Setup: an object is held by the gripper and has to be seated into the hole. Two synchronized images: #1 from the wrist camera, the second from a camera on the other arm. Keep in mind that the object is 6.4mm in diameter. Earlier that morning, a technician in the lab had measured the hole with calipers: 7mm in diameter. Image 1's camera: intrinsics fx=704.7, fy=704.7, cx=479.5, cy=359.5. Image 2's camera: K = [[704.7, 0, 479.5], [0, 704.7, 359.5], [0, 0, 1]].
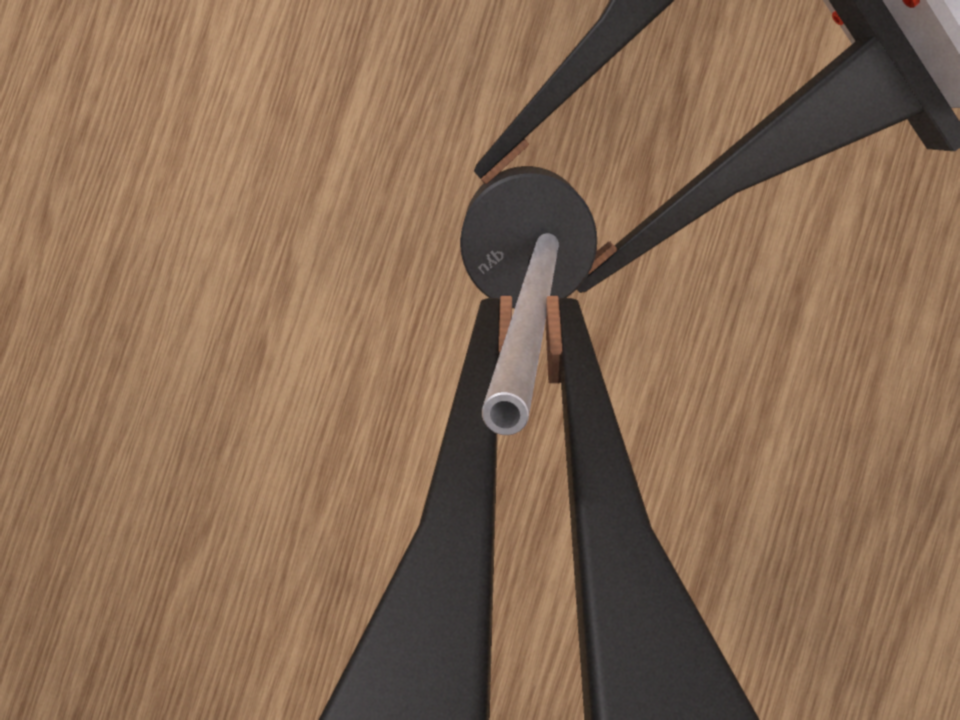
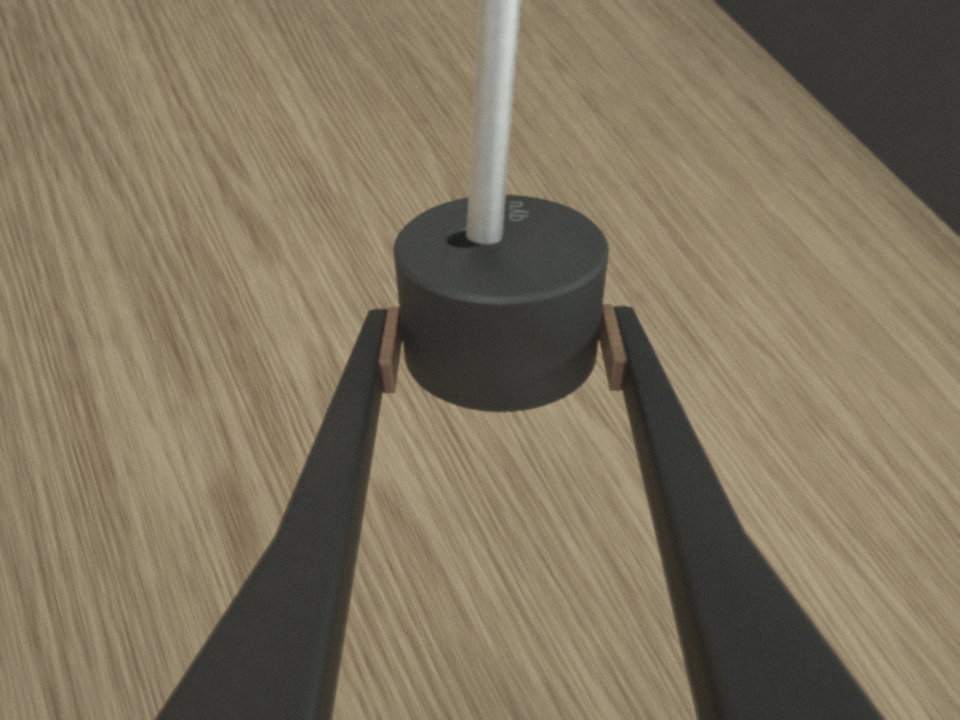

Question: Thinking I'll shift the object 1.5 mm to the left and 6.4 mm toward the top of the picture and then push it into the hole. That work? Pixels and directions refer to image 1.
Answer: No. That move goes the wrong way. Swing the object's rear end 7° to the right, pivoting on its tip. Shift the object 1.5 mm to the left and 6.4 mm toward the bottom of the picture. Then slide it straight in.
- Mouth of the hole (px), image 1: (540, 263)
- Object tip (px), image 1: (547, 244)
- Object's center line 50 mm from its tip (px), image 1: (536, 289)
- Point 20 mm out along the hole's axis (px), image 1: (545, 280)
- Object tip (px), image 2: (484, 236)
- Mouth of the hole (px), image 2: (464, 237)
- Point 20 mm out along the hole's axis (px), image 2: (461, 133)
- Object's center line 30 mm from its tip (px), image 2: (496, 57)
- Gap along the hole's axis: 3.2 mm
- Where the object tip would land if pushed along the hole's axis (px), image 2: (484, 251)
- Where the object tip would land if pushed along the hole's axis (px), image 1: (546, 242)
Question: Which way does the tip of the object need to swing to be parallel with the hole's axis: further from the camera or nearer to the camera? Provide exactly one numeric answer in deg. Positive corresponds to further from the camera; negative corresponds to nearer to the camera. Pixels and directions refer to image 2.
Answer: +5
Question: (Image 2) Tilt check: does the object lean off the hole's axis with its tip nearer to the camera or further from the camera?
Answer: Nearer
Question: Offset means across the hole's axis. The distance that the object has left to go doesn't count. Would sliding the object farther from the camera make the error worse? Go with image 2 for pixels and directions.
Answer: No
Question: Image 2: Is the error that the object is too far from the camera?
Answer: No
